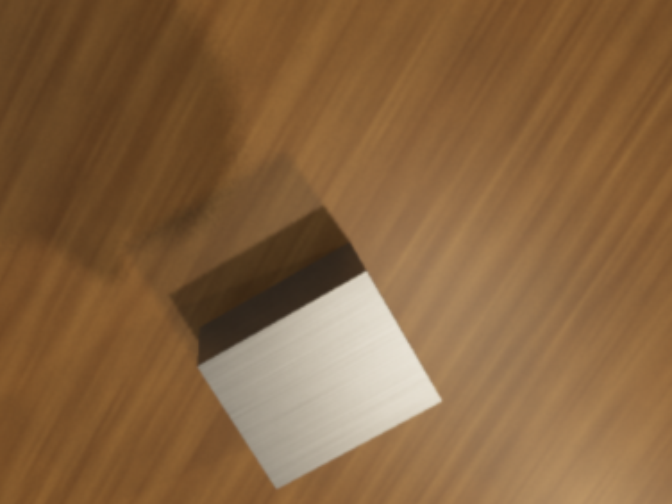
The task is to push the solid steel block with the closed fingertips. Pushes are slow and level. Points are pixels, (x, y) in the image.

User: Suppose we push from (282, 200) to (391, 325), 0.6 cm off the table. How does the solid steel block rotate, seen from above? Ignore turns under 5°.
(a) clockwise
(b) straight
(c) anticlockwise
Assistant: a
